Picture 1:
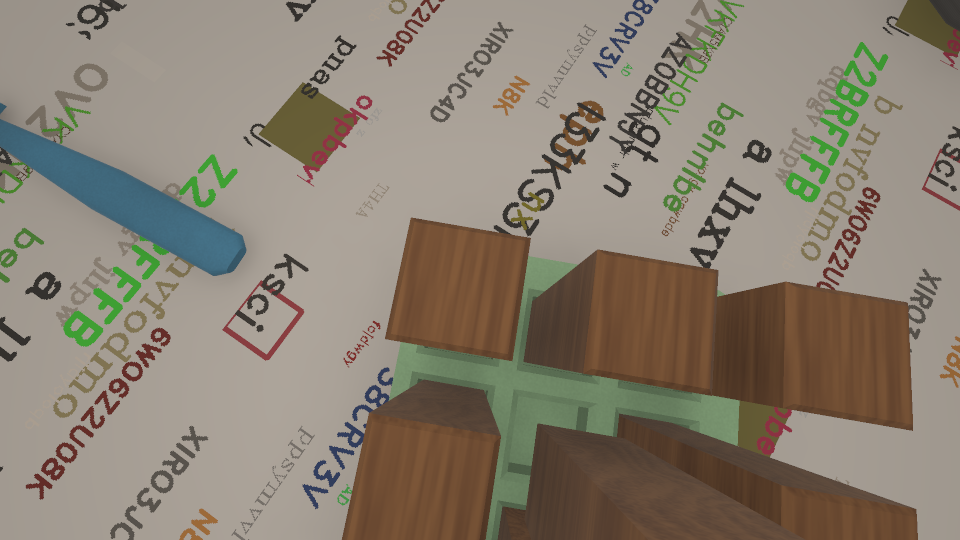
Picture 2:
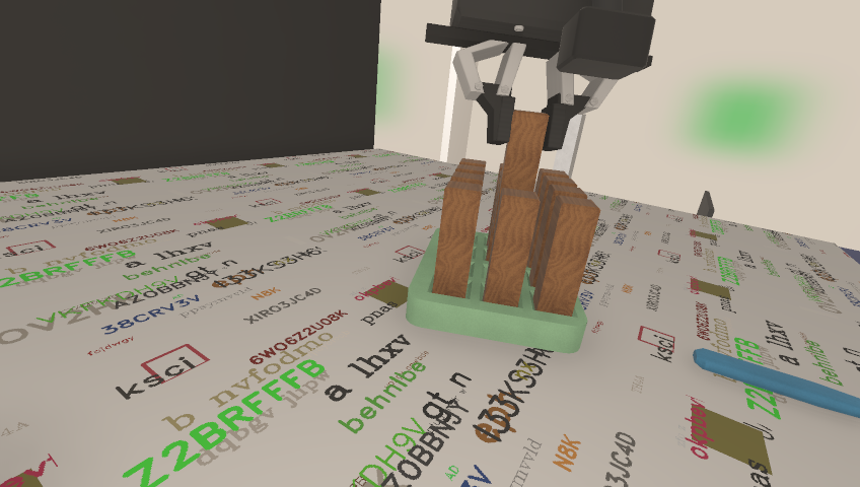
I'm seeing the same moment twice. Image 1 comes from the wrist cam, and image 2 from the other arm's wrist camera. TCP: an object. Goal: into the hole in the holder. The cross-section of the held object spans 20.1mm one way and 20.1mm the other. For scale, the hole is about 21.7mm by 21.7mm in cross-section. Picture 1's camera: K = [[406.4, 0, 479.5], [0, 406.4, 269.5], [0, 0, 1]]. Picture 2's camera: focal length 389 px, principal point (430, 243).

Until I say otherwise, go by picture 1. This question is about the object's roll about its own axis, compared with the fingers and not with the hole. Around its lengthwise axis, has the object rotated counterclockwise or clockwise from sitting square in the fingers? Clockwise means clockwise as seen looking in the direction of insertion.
Clockwise
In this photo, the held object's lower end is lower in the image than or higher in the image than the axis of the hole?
Lower
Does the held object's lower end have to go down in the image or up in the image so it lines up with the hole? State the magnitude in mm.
Up, 1.7 mm
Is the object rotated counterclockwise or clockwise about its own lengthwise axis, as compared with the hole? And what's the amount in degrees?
0°
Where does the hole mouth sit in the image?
(550, 440)
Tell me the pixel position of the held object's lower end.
(574, 476)
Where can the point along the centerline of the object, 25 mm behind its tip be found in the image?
(613, 522)
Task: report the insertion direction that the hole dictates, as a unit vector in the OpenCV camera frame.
[-0.03, 0.20, 0.98]
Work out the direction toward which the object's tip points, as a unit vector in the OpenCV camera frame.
[-0.03, 0.20, 0.98]
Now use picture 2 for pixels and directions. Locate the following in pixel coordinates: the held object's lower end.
(507, 233)
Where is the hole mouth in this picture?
(500, 273)
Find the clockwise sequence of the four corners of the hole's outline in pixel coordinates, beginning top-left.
(484, 264), (515, 269), (517, 282), (484, 277)
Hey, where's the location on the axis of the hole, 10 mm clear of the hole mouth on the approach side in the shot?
(502, 260)
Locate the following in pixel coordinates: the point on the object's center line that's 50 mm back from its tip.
(521, 157)
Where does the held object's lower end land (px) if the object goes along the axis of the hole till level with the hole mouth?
(500, 272)
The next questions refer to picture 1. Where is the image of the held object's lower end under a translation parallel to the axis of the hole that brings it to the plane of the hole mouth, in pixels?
(549, 447)
